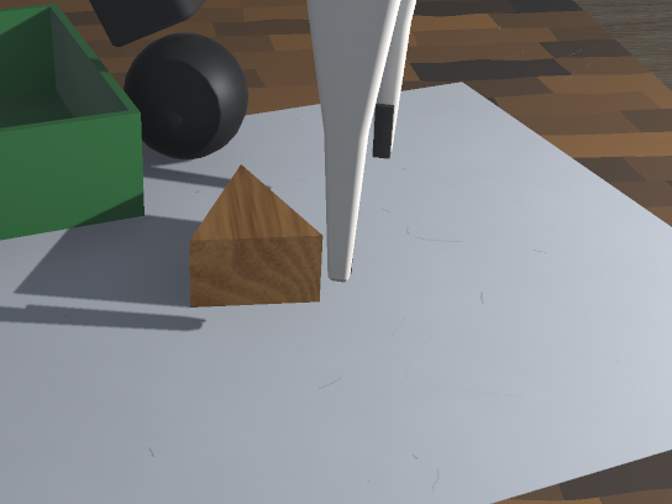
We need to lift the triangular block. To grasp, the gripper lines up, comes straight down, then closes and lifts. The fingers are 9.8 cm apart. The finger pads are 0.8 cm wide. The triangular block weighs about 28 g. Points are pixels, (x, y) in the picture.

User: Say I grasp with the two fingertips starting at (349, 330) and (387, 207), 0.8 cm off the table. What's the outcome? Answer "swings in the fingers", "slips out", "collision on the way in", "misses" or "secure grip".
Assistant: misses
